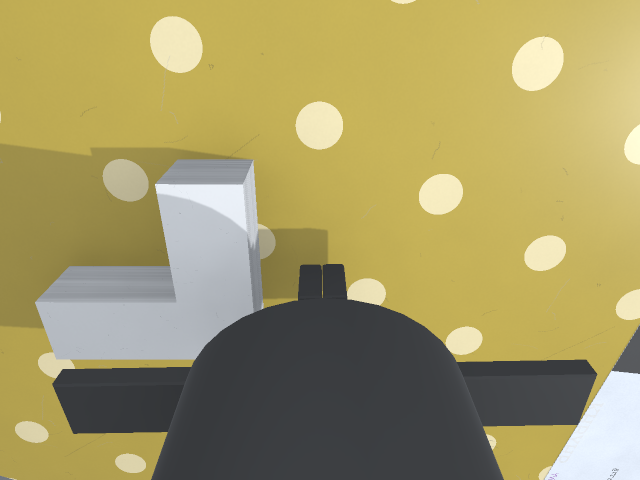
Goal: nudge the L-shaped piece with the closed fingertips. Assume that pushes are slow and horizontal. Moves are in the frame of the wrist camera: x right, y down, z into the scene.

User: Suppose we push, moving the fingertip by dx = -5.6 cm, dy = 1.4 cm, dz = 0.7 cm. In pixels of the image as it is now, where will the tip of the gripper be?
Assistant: [168, 331]

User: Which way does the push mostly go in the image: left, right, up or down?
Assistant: left

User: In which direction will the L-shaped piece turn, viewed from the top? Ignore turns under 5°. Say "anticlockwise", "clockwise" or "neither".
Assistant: clockwise
